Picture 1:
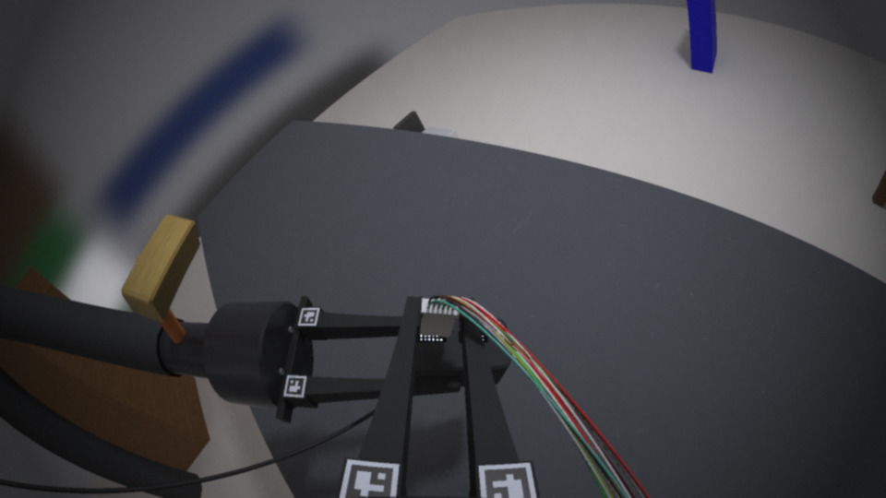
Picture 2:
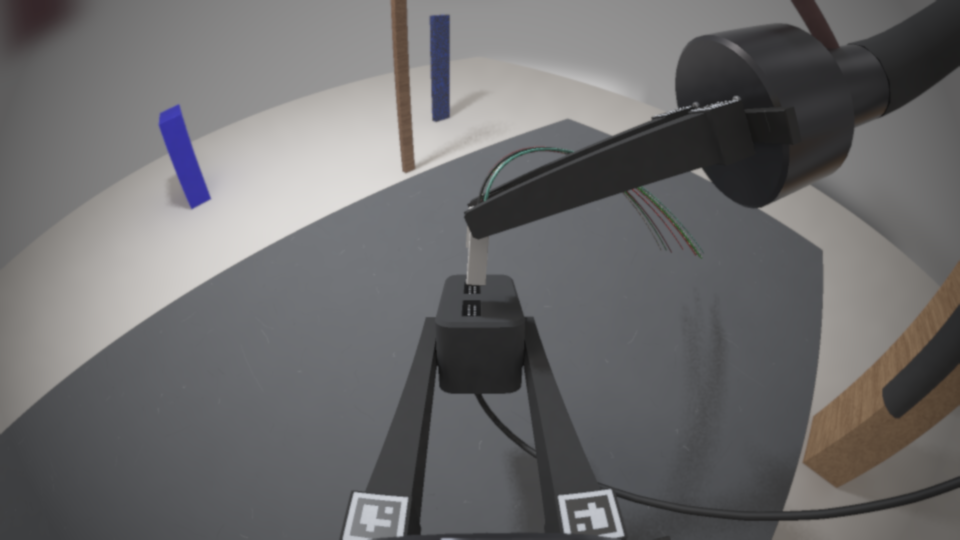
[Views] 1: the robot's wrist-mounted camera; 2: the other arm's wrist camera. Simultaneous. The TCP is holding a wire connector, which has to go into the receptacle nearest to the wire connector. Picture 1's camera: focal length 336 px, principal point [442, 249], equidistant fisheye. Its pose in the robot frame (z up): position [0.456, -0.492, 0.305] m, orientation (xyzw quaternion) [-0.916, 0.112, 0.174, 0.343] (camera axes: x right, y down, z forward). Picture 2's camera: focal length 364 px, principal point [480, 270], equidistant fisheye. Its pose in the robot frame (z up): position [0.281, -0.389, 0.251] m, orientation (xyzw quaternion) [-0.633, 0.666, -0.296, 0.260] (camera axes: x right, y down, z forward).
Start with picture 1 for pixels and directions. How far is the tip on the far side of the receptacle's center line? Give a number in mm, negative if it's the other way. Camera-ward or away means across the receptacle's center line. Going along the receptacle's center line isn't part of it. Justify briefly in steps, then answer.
Picture 1: tip at [434, 330], receptacle at [431, 336]
Picture 2: tip at [476, 279], receptacle at [471, 307]
Let g be the gap along the axis, d the offset away from picture 1's camera, and s the offset to the right in picture 1
s ≈ 1.4 mm
In picture 1 it looks 3.8 mm out along the axis: 0.46 g + 0.89 d - 0.01 s = 3.8
In picture 2 it looks 11.7 mm out along the axis: 0.92 g + 0.04 d + 0.38 s = 11.7
Solving: g = 12.2 mm, d = -2.0 mm
Final answer: -2.0
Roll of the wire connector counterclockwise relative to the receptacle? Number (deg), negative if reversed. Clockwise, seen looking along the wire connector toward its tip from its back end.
-2
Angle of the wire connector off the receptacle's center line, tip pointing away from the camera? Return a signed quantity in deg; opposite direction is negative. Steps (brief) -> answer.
If it were straight, the wire connector would be seen about 29° from end-on
It's seen about 25° from end-on
Its back end leans 29 - 25 = 4° toward the camera, so its tip points away from the camera
Final answer: +4
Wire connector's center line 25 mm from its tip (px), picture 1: [439, 311]
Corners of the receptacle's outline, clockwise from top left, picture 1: [416, 330], [446, 331], [446, 342], [416, 342]
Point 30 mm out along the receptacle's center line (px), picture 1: [433, 311]
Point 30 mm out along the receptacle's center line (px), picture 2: [470, 238]
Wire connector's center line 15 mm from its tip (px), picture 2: [479, 244]
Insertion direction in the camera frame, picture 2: [0.00, 0.96, 0.28]
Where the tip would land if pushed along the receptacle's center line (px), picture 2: [476, 306]
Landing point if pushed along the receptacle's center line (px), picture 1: [433, 339]
